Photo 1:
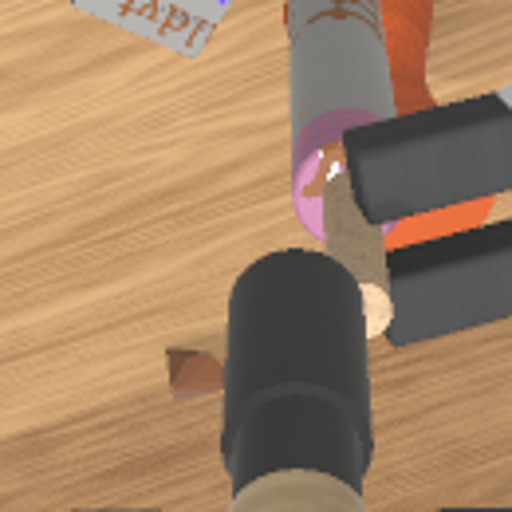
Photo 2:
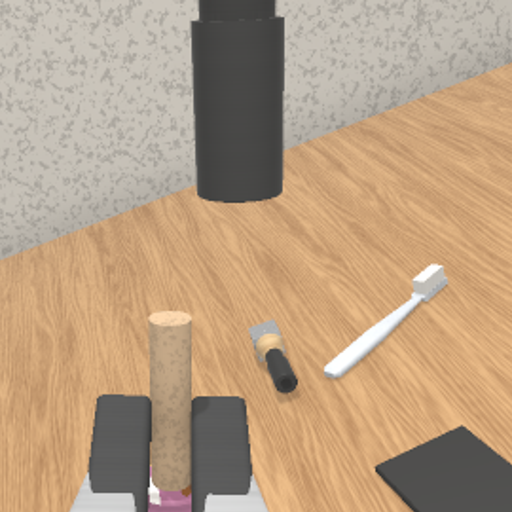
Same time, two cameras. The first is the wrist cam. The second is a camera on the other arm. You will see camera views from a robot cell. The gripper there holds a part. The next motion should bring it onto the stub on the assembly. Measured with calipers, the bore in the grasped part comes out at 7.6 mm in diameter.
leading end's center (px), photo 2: x=239, y=193
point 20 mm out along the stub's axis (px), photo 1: x=368, y=403
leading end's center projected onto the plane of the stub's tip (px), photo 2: x=236, y=307
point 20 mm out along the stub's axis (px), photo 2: x=169, y=191
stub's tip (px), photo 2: x=170, y=318
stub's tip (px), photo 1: x=360, y=311
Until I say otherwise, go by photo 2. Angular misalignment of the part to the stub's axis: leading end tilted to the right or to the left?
right
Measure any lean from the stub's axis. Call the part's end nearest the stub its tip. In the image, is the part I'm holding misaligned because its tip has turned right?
Yes
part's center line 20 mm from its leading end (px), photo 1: x=297, y=421
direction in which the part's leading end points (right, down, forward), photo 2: [0.04, 0.87, 0.48]
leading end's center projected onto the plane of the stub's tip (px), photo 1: x=294, y=228
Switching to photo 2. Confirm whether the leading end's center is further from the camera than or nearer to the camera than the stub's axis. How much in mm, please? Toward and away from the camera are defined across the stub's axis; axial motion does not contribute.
further, 5.5 mm
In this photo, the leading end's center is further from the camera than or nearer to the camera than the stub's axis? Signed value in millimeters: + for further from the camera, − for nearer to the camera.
+5.5
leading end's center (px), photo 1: x=296, y=308
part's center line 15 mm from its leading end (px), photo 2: x=238, y=89
